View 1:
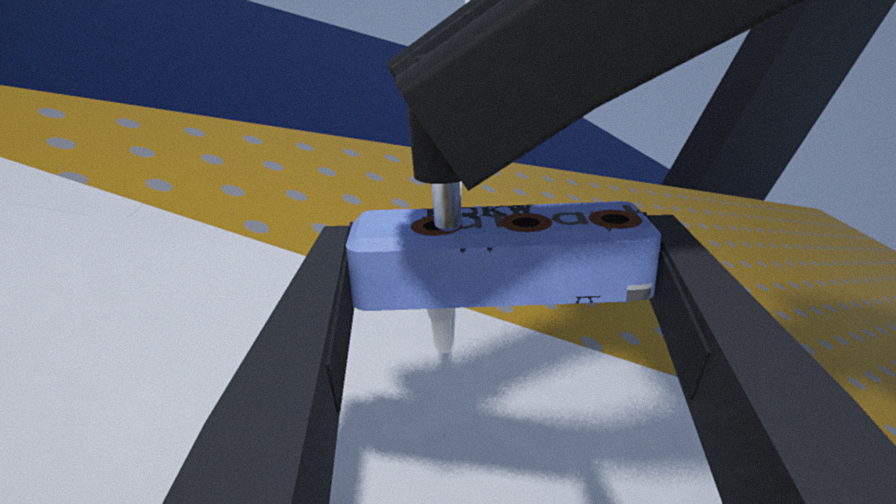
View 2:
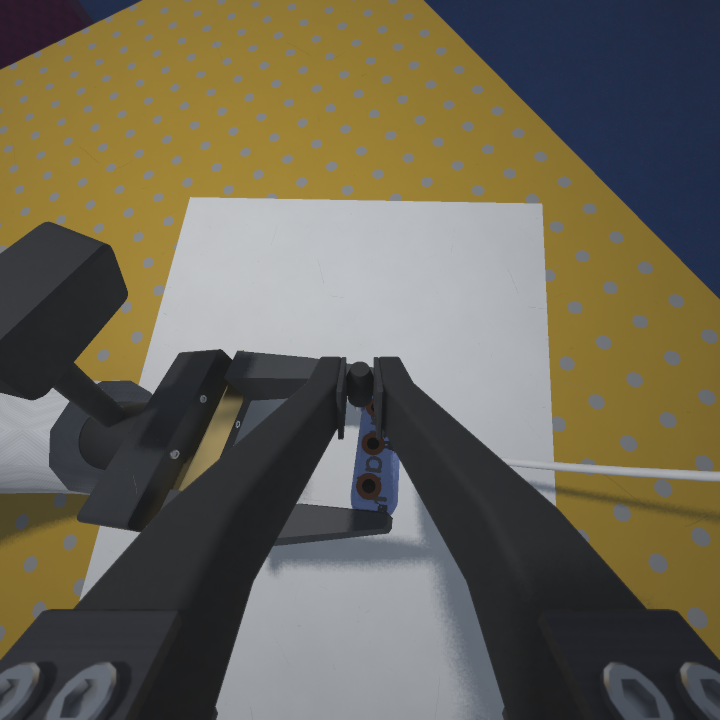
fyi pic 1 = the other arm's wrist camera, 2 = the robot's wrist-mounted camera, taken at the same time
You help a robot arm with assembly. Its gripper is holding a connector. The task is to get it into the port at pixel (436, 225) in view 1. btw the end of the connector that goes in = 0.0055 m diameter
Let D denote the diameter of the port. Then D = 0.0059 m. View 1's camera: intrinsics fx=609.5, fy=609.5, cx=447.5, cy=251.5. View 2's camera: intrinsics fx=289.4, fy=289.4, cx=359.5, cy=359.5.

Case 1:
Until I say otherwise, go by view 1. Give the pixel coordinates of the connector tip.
(448, 227)
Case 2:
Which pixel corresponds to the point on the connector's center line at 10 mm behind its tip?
(445, 179)
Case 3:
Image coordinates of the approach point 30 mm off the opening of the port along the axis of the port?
(430, 81)
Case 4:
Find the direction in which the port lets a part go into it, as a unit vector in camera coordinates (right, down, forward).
[0.03, 0.91, 0.41]
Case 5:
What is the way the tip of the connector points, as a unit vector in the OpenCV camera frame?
[0.07, 0.91, 0.41]
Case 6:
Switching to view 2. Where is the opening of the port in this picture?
(376, 407)
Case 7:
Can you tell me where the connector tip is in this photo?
(360, 407)
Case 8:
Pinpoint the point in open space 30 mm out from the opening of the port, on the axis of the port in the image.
(379, 375)
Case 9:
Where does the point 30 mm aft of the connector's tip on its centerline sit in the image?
(360, 372)
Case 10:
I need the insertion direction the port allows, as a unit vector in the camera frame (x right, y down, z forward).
[0.00, 0.59, 0.81]
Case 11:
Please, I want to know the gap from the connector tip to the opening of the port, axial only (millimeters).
2.9 mm
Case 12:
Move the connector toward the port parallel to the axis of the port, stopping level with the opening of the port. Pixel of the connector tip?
(360, 410)
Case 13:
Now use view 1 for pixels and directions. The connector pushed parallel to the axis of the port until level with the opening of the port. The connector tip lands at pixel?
(449, 240)
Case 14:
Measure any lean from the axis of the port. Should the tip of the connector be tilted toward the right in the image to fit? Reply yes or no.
no
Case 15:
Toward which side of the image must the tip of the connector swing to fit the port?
Left
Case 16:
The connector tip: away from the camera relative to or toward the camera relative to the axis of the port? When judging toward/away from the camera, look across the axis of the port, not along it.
Toward
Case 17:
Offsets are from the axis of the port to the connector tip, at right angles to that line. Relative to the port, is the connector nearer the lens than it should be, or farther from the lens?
Nearer
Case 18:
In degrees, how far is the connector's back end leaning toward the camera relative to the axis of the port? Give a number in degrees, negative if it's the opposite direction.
0
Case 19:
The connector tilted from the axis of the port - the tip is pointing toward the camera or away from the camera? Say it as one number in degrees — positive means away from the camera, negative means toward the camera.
0
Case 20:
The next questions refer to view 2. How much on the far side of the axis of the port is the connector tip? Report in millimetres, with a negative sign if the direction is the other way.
-2.0
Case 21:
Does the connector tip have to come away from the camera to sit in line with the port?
Yes
